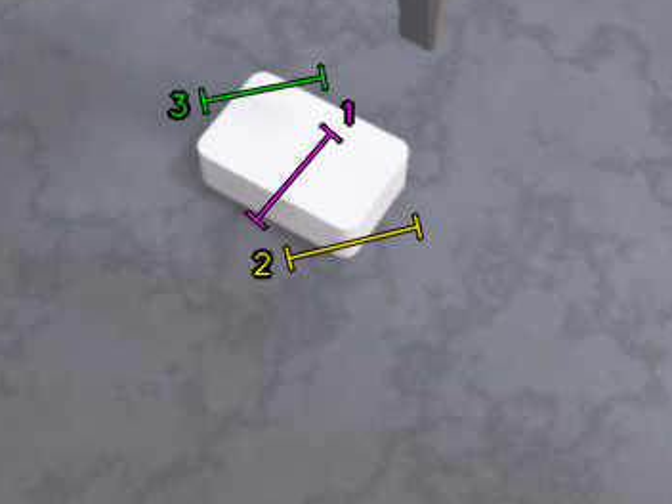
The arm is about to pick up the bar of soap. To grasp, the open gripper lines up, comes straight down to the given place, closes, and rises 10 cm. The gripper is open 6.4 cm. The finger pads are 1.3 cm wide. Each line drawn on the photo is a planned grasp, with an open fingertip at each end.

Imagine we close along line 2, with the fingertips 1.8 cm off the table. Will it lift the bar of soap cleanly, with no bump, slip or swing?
No.
